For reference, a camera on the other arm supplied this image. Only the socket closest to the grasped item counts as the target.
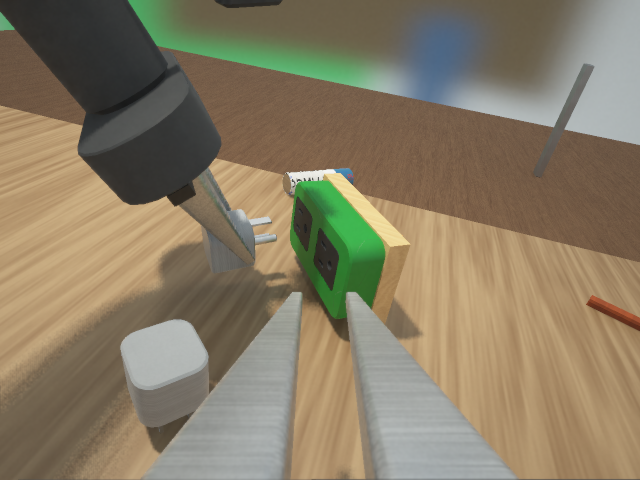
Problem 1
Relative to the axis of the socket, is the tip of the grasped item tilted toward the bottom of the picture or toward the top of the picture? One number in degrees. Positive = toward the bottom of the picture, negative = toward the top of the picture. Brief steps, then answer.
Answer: Tip at [273, 232]
30 mm back along its center line: [225, 241]
If it were straight, that would be at [225, 236]
The difference has a component of 4.3 px toward the bottom of the picture
At about 1.66 px/mm, that's 4.3 / 1.66 = 2.6 mm
Its rear end leans asin(2.6 / 30) = 5° that way, so its tip points toward the top of the picture
=> -5

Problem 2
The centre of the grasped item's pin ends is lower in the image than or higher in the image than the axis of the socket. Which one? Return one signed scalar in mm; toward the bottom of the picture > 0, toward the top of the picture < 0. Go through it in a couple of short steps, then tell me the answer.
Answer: Tip at [273, 232], socket at [302, 223]
Gap along the axis ≈ 21.0 mm
Pushed straight in, it lands at [304, 229]
Its miss has a component of 6.4 px toward the bottom of the picture
Scale that way ≈ 1.53 px/mm
Offset = 6.4 / 1.53 = 4.2 mm
=> 4.2
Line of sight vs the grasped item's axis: 75 degrees
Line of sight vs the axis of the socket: 70 degrees
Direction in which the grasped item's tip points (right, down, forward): [0.91, -0.18, 0.37]
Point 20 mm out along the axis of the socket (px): [272, 225]
